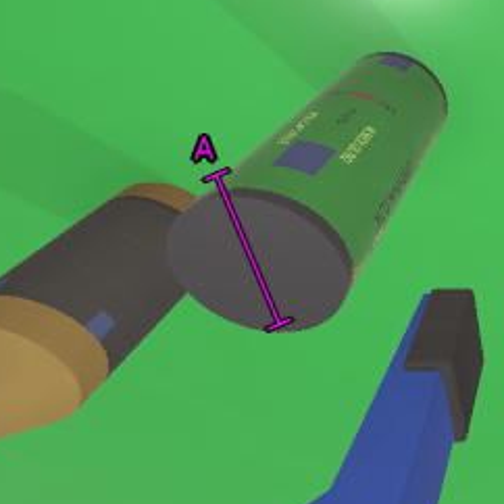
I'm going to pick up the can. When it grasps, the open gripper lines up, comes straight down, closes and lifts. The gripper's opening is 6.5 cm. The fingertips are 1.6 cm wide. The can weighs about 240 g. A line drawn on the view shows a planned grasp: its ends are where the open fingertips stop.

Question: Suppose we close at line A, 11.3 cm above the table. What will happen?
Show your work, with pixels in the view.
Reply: Open fingertips: [216, 175] and [279, 324]
Way in: a finger hits the can at [185, 209].
Answer: A finger hits the can on the way in.
